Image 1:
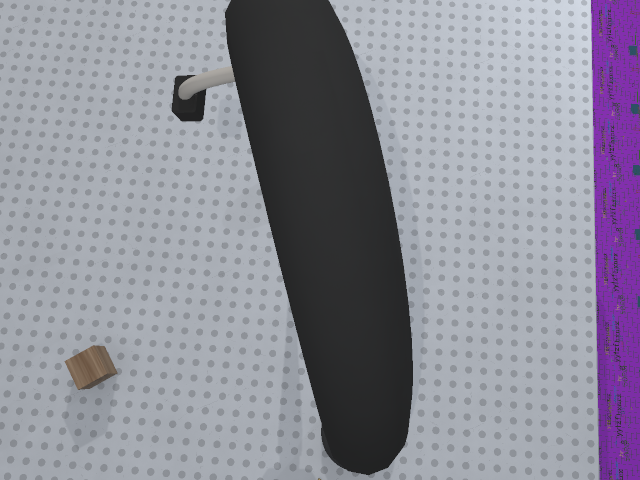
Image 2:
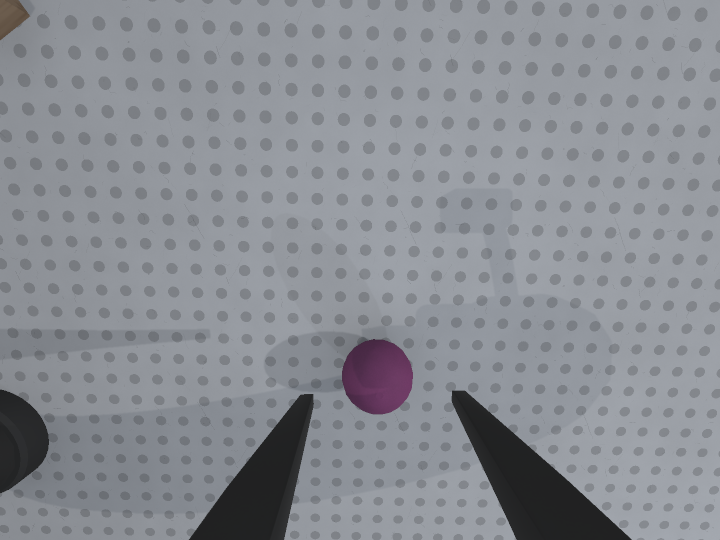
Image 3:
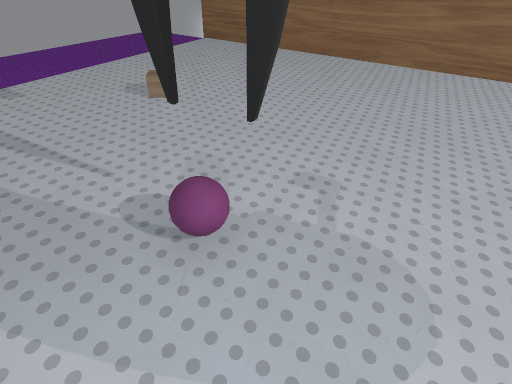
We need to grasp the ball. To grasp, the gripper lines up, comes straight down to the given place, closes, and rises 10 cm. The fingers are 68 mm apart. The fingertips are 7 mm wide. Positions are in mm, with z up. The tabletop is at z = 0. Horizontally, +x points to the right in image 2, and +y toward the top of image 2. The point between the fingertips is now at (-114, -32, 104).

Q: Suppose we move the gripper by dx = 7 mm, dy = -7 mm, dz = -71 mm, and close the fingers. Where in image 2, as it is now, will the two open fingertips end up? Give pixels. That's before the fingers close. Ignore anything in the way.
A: (338, 350) and (431, 348)

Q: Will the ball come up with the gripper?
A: No.

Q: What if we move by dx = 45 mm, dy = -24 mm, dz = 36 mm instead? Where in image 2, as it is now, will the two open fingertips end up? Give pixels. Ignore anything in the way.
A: (417, 509) and (593, 505)

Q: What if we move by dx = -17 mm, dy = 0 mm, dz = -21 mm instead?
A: (289, 377) and (410, 374)

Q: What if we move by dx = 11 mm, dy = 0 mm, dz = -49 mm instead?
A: (342, 355) and (445, 353)

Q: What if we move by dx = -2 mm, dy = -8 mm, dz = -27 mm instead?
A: (316, 384) and (433, 381)

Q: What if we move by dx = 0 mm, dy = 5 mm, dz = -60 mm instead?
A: (326, 341) and (425, 339)

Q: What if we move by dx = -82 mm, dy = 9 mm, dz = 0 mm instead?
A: (143, 382) and (283, 379)

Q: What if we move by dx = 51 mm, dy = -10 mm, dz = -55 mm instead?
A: (401, 365) and (501, 362)

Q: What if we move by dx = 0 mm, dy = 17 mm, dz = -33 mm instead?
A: (321, 340) and (436, 338)
